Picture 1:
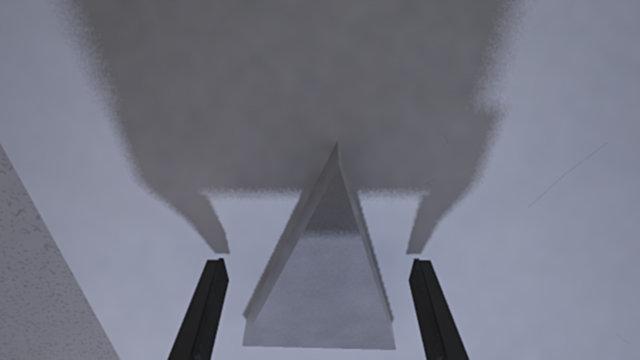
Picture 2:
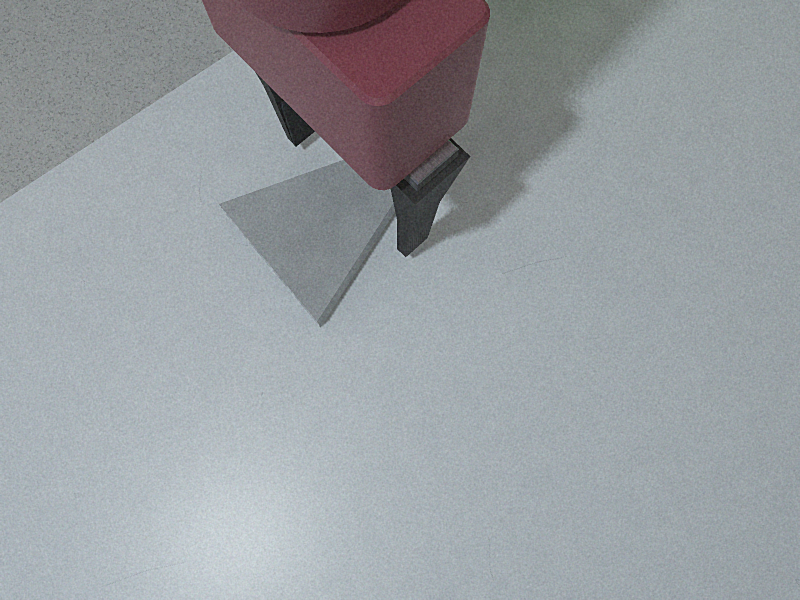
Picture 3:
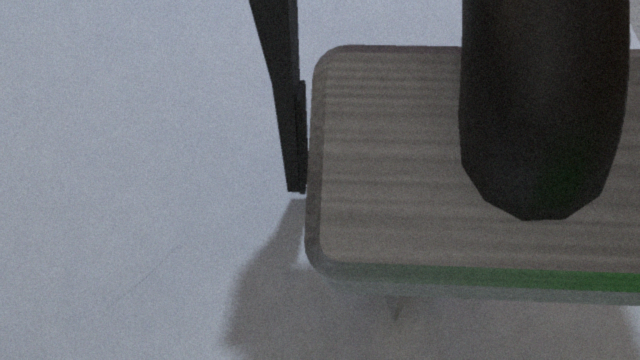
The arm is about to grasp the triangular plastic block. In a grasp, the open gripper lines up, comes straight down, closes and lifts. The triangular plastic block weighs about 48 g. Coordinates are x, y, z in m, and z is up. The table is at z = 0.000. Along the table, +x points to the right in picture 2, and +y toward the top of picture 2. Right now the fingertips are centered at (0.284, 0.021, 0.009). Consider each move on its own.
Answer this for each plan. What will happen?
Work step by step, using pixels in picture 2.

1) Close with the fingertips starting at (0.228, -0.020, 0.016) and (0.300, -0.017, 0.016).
Open fingertips: (231, 264) and (390, 259)
Their height above the table: 0.016 m
Way in: clear.
Between the pads: nothing. They close 0.003 m short of it.
Answer: The fingers miss it, and close on air.

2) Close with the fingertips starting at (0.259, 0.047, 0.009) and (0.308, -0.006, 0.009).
Open fingertips: (306, 138) and (407, 239)
Their height above the table: 0.009 m
Way in: clear.
The fingers overlap it by 0.004 m from their tips.
Width at the pads: 0.040 m
Once gripped, the pads press on it about 20° from head-on.
Weight: about 48 g
Center of mass: (329, 218), 0.019 m horizontally from the middle of where it's gripped
The pads can hold that.
Answer: It's held firmly, and lifts cleanly.

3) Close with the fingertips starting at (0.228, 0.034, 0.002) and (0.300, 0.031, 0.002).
Open fingertips: (244, 168) and (389, 174)
Their height above the table: 0.002 m
Way in: a finger hits the triangular plastic block at (393, 151).
Answer: A finger hits the triangular plastic block on the way in.

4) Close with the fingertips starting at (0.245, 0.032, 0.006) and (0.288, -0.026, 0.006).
Open fingertips: (278, 169) and (363, 284)
Their height above the table: 0.006 m
Way in: clear.
The fingers overlap it by 0.007 m from their tips.
Width at the pads: 0.057 m
Once gripped, the pads press on it about 20° from head-on.
Weight: about 48 g
Center of mass: (329, 218), 0.006 m horizontally from the middle of where it's gripped
The pads can hold that.
Answer: It's held firmly, and lifts cleanly.

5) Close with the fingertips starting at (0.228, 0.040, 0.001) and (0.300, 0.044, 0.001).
Open fingertips: (247, 159) and (390, 152)
Their height above the table: 0.001 m
Way in: a finger hits the triangular plastic block at (391, 142).
Answer: A finger hits the triangular plastic block on the way in.
